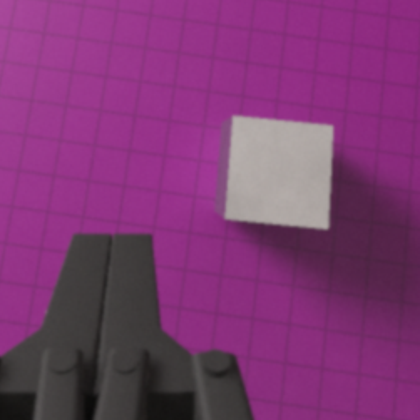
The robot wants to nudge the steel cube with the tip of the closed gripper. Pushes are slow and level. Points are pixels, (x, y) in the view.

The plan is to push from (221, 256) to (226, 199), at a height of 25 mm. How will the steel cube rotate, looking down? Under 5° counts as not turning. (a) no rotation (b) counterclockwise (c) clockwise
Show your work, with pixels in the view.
In the view, it goes mostly up.
The center of mass is at (269, 171).
The push's line passes left of the center of mass.
Pushing up, left of the center of mass, turns it clockwise.
Answer: c
